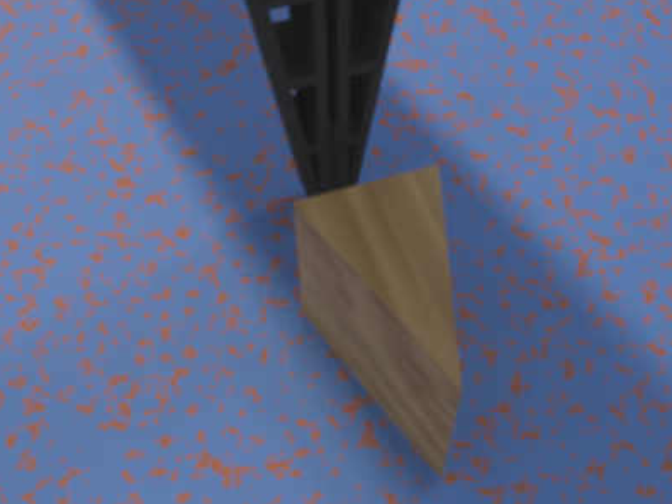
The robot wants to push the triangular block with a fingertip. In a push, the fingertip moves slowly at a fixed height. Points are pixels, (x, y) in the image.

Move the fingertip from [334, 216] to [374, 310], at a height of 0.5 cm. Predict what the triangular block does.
It slides along with almost no turn.
